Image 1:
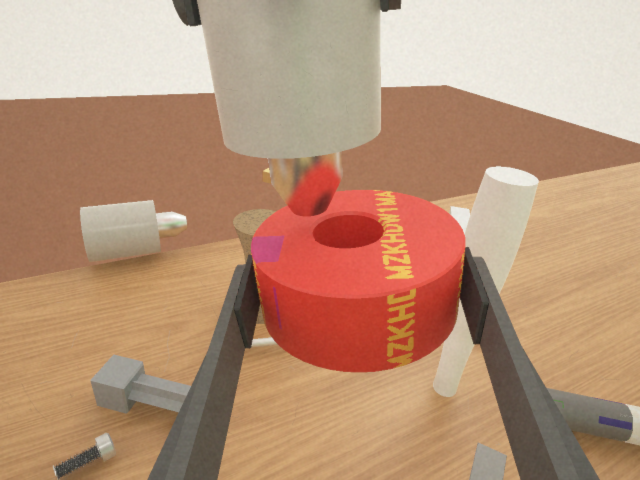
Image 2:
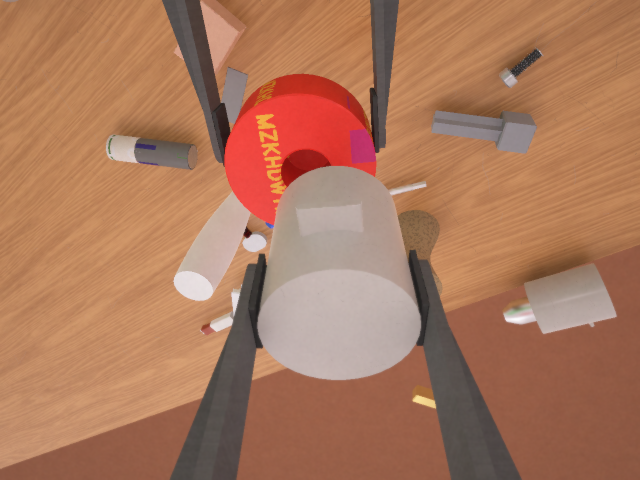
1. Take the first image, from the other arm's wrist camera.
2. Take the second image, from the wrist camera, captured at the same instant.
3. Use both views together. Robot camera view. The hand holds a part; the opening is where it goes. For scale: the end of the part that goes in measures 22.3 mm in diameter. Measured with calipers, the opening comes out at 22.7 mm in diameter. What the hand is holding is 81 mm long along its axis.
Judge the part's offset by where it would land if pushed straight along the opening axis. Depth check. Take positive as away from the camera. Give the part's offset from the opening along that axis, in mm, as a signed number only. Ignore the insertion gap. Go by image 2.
+2.5
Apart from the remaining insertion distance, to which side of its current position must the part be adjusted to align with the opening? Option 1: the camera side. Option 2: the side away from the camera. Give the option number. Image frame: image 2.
1
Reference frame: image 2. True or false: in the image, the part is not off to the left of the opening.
True
